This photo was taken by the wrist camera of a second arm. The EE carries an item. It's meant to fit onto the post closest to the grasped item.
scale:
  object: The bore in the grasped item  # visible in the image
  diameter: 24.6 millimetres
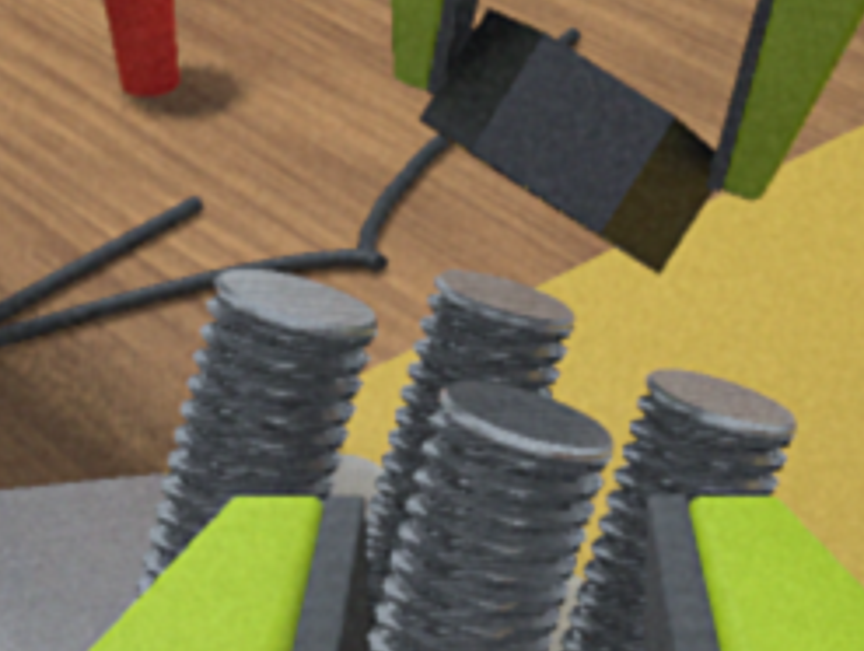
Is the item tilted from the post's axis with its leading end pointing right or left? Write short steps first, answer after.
Leading end at [538, 198]
20 mm back along its center line: [608, 87]
If it were straight, that would be at [576, 72]
The difference has a component of 35.8 px right
At about 6.57 px/mm, that's 35.8 / 6.57 = 5.4 mm
Its back end leans asin(5.4 / 20) = 16° that way, so its leading end points left
=> Left
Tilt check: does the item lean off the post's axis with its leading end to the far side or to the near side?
Near side
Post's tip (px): [506, 294]
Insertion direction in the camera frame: [-0.28, 0.92, 0.29]
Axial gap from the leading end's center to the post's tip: 15.6 mm
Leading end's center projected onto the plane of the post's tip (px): [510, 293]
